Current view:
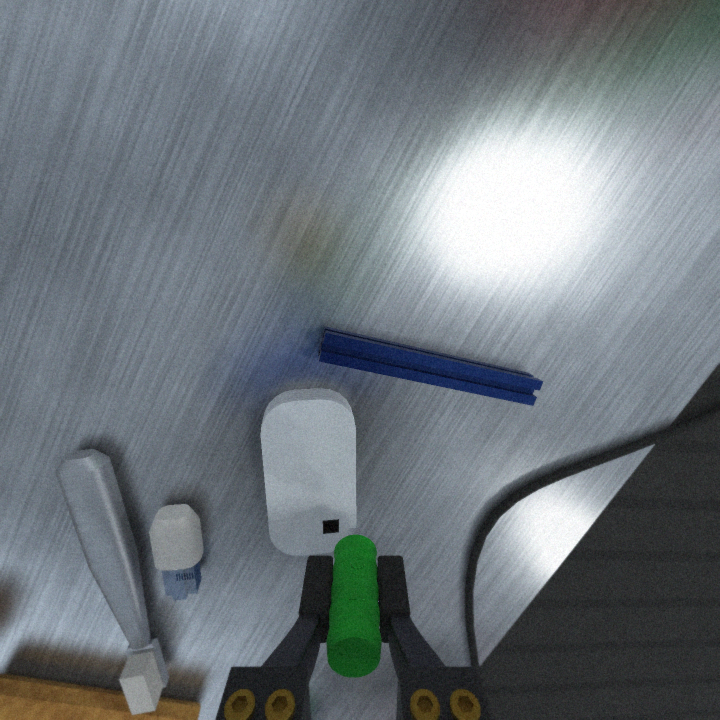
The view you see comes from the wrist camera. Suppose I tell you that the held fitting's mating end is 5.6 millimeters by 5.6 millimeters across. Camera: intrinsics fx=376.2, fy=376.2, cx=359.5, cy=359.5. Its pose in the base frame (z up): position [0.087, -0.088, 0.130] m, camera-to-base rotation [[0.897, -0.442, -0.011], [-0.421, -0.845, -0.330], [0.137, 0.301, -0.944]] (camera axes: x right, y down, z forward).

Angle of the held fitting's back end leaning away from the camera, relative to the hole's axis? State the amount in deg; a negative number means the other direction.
-1
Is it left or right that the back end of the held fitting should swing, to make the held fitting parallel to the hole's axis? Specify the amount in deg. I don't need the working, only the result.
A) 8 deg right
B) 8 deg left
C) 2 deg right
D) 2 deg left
A
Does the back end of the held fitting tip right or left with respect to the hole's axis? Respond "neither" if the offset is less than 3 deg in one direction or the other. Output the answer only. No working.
left
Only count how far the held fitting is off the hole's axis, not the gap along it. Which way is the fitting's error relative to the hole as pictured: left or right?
Right
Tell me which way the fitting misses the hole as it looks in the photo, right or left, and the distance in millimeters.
Right, 8.7 millimeters
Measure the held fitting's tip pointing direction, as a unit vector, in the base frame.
[0.12, -0.06, -0.99]
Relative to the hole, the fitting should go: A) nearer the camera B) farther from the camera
B
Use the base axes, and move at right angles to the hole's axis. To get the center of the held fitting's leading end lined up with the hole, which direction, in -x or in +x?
-x
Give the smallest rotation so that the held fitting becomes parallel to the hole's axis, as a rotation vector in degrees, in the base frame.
[4, 7, 0]
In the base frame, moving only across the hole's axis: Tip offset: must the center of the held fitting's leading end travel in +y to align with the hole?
no
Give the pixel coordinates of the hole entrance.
[330, 526]
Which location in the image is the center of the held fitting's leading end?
[355, 534]
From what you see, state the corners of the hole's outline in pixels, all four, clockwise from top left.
[322, 520], [338, 519], [339, 532], [323, 533]
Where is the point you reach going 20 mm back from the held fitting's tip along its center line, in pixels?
[354, 583]
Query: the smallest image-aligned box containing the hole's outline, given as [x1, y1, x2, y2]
[322, 519, 339, 533]
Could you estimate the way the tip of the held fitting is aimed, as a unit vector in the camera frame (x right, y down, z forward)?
[0.00, -0.30, 0.95]
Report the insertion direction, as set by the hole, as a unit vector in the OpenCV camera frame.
[-0.14, -0.30, 0.94]
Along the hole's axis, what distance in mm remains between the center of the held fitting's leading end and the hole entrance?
11.3 mm
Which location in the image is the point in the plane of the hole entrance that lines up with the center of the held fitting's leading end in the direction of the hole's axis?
[351, 512]
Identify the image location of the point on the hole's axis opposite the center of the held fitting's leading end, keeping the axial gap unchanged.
[333, 549]
